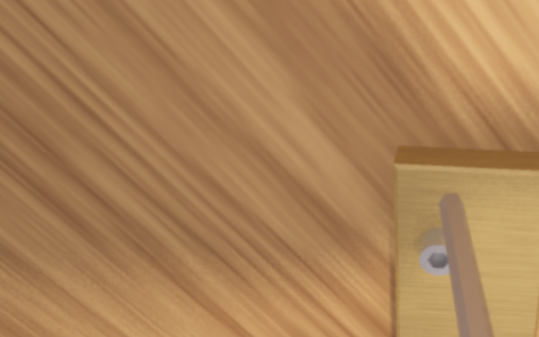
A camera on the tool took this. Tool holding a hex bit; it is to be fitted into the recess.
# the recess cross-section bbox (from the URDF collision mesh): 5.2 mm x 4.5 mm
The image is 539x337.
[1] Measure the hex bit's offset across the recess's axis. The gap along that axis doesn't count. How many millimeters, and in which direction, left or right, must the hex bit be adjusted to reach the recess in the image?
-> 1.5 mm, left

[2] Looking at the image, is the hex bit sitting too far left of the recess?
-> No

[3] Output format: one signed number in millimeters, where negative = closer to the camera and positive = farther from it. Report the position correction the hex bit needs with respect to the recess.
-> 24.0

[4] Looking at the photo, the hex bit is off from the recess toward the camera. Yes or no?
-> Yes

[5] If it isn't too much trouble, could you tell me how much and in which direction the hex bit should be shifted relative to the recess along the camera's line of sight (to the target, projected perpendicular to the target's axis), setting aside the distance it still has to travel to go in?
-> 24.0 mm away from the camera

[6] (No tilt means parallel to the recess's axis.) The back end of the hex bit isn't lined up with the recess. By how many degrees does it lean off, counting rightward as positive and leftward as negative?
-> +6°

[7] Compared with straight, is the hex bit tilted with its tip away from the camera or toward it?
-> It's tilted with its tip away from the camera.

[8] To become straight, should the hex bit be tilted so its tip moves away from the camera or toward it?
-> It should be tilted so its tip moves toward the camera.

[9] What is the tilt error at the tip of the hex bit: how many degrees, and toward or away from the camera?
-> 10° away from the camera
